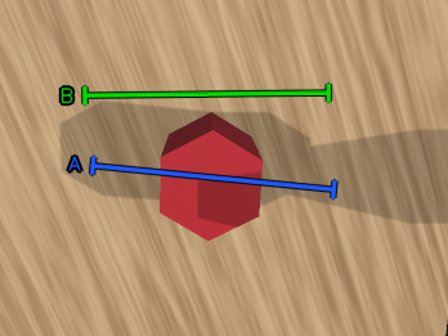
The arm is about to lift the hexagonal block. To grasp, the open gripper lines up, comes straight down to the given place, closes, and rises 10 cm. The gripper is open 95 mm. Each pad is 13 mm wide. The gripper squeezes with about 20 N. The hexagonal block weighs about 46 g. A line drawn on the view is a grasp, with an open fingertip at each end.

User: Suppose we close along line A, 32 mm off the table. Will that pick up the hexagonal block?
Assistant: Yes
